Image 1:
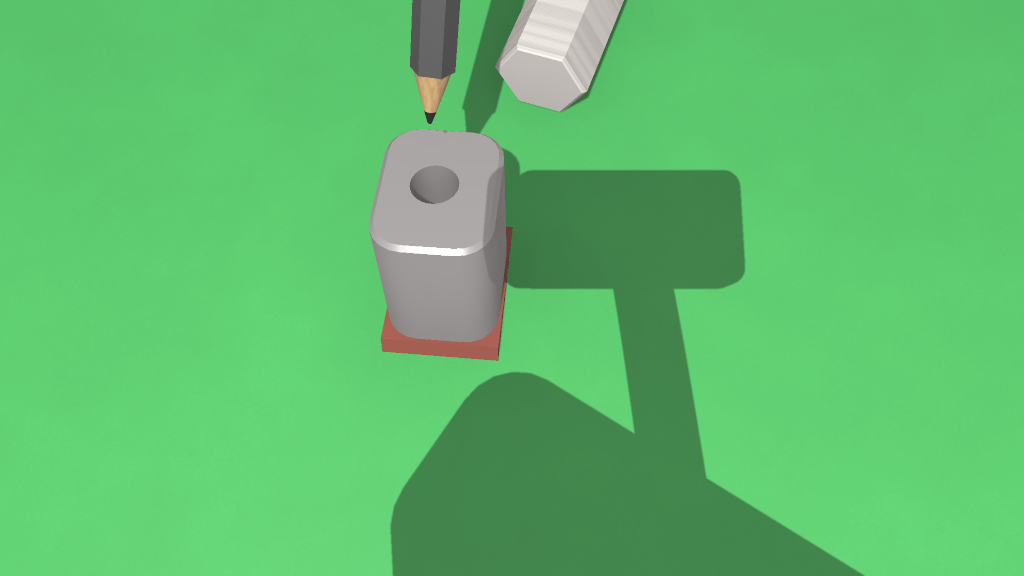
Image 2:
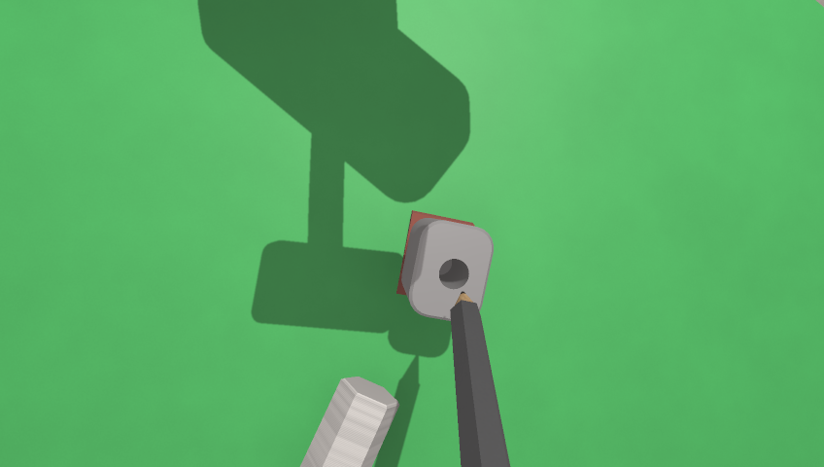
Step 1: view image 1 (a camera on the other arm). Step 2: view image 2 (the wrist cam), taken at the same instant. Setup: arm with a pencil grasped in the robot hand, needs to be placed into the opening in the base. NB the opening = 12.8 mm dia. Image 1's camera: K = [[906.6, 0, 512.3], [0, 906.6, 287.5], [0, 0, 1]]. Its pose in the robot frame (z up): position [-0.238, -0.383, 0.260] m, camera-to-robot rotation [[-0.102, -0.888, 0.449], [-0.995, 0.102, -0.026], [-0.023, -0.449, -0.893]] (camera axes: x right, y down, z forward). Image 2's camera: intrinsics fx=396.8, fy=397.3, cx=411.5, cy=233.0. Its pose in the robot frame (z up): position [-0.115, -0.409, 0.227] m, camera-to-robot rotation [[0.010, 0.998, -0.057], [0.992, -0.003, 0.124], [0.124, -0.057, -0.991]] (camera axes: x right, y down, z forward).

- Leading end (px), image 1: [429, 122]
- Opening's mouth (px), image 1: [434, 184]
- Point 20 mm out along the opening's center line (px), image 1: [427, 130]
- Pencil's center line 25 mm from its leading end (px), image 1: [435, 23]
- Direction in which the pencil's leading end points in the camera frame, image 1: [-0.10, 0.79, 0.61]
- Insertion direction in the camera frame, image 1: [0.01, 0.55, 0.83]
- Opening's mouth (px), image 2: [454, 274]
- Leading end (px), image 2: [462, 292]
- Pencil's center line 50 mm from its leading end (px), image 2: [475, 391]
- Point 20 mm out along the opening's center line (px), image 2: [465, 283]
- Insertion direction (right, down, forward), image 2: [-0.10, -0.06, 0.99]
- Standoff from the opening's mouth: 18 mm
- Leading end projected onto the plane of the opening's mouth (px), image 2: [452, 283]
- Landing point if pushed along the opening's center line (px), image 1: [435, 173]
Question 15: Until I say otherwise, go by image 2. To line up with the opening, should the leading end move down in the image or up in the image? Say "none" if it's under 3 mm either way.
Up
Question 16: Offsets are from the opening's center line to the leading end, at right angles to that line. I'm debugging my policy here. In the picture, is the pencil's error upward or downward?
Downward
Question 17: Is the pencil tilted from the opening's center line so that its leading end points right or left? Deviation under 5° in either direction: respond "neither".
Right
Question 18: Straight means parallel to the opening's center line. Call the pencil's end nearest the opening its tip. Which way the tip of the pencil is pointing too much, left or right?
It points too much to the right.
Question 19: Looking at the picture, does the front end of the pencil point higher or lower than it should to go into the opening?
higher
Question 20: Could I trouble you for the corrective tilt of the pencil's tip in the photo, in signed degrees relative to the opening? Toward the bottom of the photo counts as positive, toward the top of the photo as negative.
+18°
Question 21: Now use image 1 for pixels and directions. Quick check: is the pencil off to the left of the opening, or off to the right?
It's off to the right.
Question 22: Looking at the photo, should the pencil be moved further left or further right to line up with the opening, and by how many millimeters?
Further left, 1 mm
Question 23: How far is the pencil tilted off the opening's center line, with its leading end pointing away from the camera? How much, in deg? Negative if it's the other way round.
-18
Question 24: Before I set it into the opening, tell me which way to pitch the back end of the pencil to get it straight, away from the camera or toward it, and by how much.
Toward the camera by 18°
